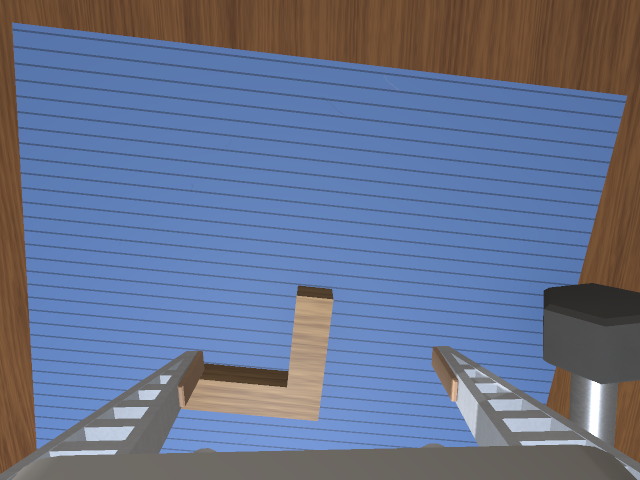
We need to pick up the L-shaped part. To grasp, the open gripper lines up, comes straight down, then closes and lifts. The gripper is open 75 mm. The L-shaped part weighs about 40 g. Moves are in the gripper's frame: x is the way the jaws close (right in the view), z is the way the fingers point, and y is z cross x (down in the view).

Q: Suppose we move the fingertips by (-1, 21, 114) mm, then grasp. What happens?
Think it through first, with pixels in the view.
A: Open fingertips: (255, 296) and (374, 294)
Their height above the table: 11 mm
Way in: clear.
The fingers overlap it by 8 mm from their tips.
Width at the pads: 23 mm
Once gripped, the pads press on it head-on.
Weight: about 40 g
Center of mass: (275, 369), 59 mm horizontally from the middle of where it's gripped
The pads can hold that.
Answer: It's held firmly, and lifts cleanly.

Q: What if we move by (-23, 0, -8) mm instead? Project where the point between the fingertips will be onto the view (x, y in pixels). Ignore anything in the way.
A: (243, 372)

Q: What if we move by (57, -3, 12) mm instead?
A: (476, 329)
